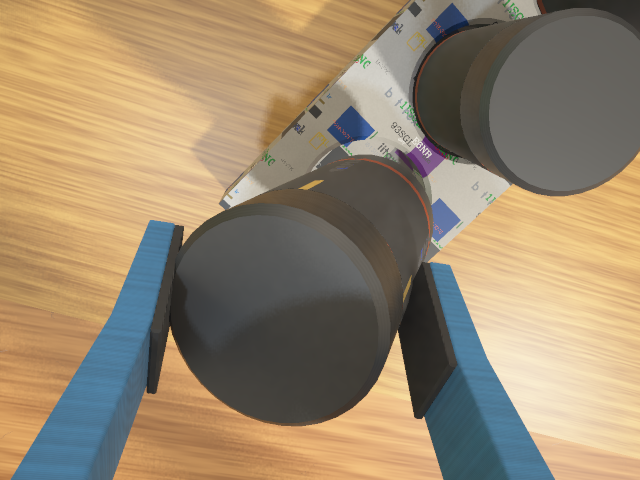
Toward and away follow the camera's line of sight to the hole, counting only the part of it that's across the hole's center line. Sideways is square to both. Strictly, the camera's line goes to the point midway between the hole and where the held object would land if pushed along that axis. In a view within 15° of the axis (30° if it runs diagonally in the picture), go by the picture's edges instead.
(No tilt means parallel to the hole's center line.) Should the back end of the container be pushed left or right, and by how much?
Right, 15.5°
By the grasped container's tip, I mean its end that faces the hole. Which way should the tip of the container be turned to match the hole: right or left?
Left
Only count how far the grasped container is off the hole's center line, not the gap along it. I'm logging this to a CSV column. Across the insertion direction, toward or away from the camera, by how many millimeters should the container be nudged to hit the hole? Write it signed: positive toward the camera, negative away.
-2.1
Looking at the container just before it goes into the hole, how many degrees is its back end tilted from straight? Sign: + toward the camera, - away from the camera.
+11.0°
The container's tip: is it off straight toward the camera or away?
Away, by 11.0°.
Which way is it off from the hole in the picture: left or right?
Left
